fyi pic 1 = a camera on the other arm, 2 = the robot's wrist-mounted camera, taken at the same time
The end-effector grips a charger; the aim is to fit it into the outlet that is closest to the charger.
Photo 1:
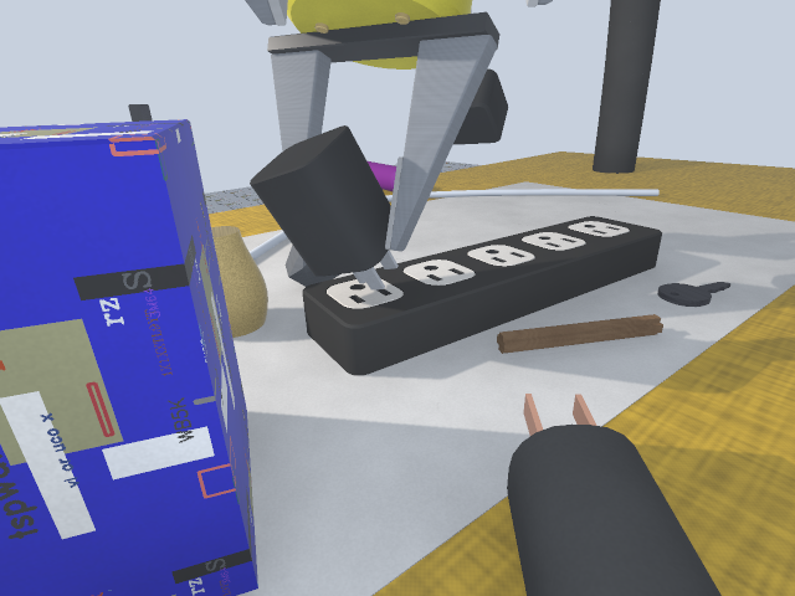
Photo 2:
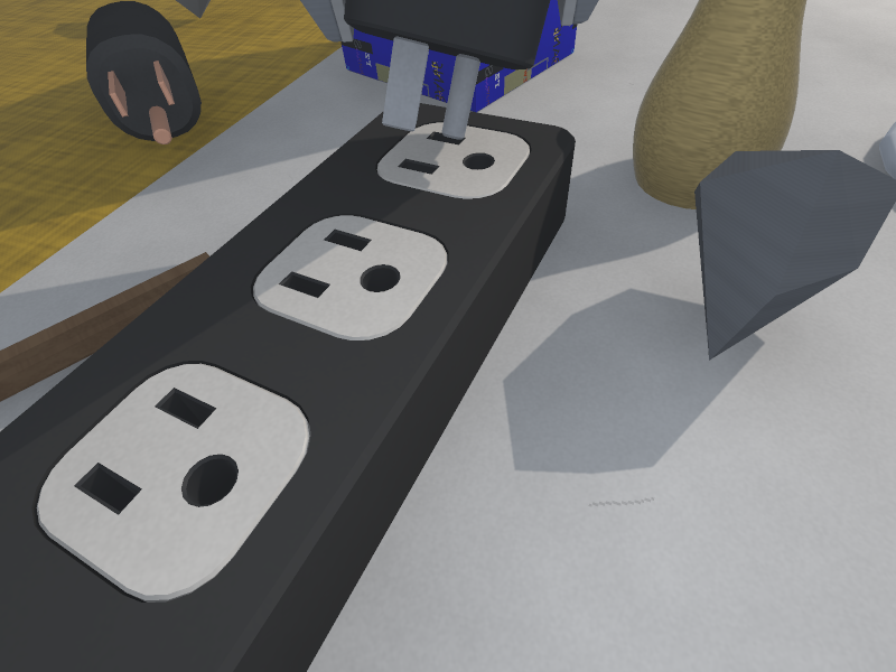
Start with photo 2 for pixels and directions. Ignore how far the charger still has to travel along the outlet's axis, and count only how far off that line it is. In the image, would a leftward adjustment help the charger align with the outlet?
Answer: No
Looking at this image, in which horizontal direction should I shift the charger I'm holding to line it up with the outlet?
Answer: To the right.
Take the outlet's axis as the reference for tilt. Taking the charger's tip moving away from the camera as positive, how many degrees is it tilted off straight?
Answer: -22°
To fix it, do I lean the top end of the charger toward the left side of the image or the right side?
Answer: Left side
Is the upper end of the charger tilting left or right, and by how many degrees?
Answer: Right, 17 degrees
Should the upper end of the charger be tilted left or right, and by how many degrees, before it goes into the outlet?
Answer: Left, 17 degrees
